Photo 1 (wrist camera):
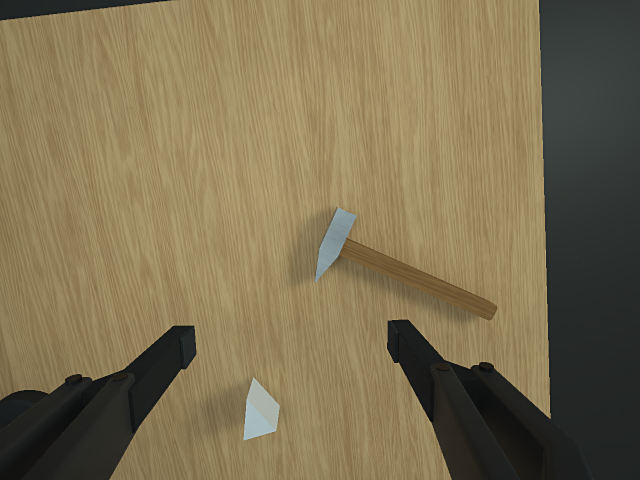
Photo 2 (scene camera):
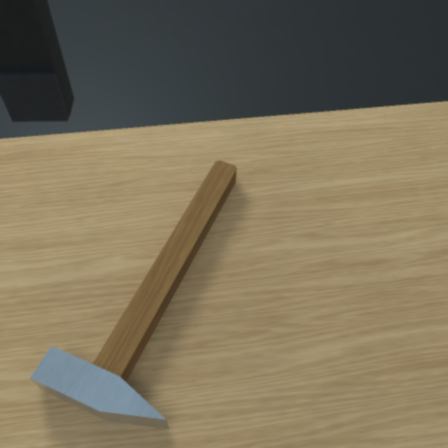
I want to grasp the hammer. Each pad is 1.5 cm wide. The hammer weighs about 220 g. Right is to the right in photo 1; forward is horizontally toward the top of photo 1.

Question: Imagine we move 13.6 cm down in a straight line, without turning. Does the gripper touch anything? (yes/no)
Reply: no
